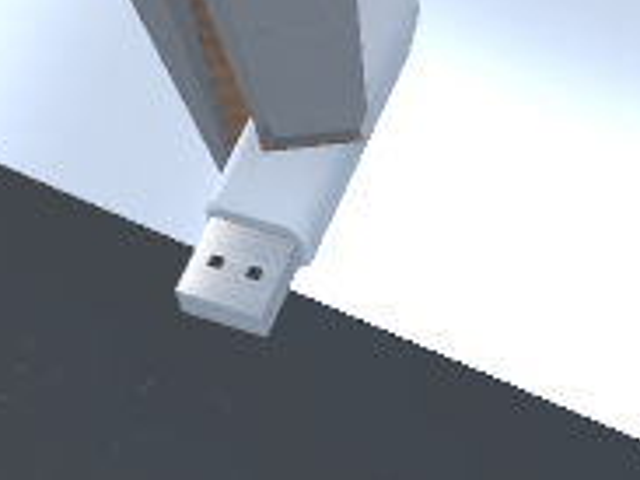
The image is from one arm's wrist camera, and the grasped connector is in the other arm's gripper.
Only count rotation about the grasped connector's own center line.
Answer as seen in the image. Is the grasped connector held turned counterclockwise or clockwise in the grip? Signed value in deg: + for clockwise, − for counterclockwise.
-21
